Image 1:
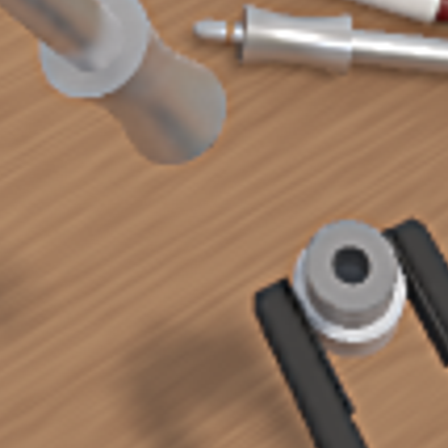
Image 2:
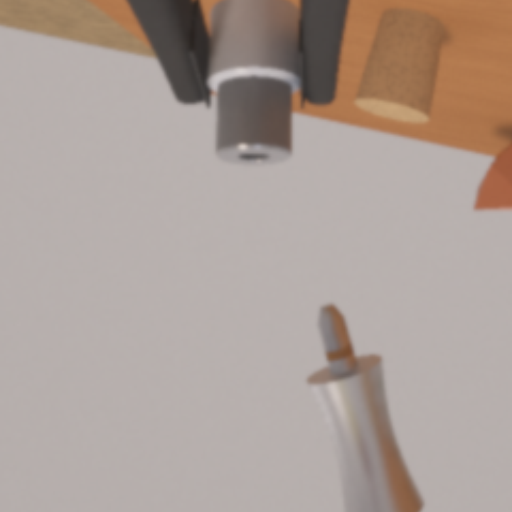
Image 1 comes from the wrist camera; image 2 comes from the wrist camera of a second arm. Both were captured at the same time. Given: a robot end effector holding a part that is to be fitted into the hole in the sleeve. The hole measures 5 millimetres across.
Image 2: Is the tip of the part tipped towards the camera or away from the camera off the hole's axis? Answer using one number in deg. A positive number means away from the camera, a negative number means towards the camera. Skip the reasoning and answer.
-10
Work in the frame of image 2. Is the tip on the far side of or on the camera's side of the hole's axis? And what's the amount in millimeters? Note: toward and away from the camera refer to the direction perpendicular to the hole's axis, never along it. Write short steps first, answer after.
Image 2: tip at (326, 305), hole at (254, 157)
Image 1: tip at (207, 140), hole at (350, 265)
Let g be the gap along the axis, d the offset away from image 2's camera, and s the offset to the right in image 2
s ≈ 11.6 mm
In image 2 it looks 24.8 mm out along the axis: 0.97 g + 0.23 d - 0.01 s = 24.8
In image 1 it looks 12.0 mm out along the axis: 0.23 g + 0.81 d - 0.54 s = 12.0
Solving: g = 21.8 mm, d = 16.4 mm
Final answer: far side, 16.4 mm
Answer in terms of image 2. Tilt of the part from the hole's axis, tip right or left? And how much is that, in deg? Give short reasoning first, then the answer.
Tip at (326, 305)
20 mm back along its center line: (361, 428)
If it were straight, that would be at (329, 438)
The difference has a component of 33.1 px right
At about 6.2 px/mm, that's 33.1 / 6.2 = 5.3 mm
Its back end leans asin(5.3 / 20) = 15° that way, so its tip points left
Final answer: left, 15°
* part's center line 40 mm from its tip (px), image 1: (64, 15)
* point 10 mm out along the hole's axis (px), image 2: (253, 221)
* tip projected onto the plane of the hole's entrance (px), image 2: (323, 177)
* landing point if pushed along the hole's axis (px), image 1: (217, 188)
